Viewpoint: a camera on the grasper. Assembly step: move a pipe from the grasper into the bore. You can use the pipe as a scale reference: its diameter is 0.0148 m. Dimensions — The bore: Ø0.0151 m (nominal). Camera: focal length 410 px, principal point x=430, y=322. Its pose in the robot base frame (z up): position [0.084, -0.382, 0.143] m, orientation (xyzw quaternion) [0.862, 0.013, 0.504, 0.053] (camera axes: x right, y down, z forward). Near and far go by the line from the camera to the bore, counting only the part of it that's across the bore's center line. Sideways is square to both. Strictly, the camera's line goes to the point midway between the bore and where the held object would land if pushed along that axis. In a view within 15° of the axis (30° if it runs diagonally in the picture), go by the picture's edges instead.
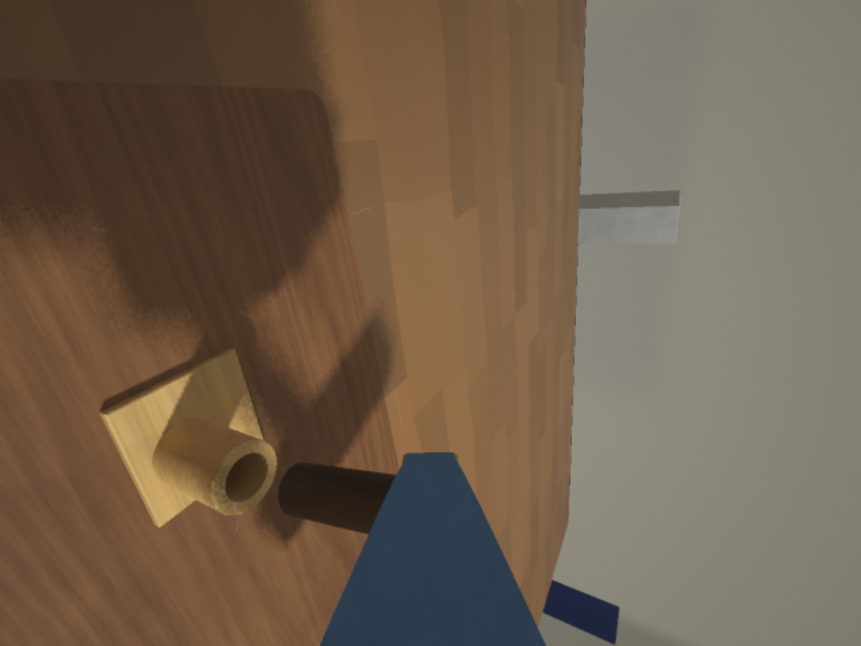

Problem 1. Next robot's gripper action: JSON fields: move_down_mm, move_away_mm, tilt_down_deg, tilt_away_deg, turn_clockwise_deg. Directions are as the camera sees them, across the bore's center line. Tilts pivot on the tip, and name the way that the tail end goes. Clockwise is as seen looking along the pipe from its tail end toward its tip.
{"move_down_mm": 2.7, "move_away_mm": -1.2, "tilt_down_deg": 8, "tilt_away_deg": 8, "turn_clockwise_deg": 0}
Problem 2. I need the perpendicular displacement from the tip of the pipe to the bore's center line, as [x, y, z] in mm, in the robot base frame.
[-2.5, -1.5, 0.0]
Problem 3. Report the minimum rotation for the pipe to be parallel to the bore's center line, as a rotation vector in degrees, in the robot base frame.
[11, 2, 0]
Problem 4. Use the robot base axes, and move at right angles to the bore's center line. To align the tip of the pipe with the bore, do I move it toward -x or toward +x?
-x
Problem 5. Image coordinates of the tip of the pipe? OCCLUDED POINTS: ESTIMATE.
x=299, y=488
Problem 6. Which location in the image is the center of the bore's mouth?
x=247, y=477
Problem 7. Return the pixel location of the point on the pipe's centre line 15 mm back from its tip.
x=336, y=495
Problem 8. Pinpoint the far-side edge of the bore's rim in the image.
x=263, y=483
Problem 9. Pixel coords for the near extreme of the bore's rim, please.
x=230, y=469
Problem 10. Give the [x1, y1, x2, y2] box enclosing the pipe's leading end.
[278, 462, 318, 516]
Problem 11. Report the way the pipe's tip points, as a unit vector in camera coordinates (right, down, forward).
[-0.85, 0.08, 0.52]
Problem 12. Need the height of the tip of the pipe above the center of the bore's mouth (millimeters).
19.9
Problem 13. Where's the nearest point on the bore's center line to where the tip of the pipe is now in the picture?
x=292, y=496
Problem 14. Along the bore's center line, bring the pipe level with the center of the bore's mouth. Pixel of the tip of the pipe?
x=254, y=469
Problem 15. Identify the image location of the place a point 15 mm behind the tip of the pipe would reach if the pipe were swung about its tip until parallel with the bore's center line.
x=337, y=504
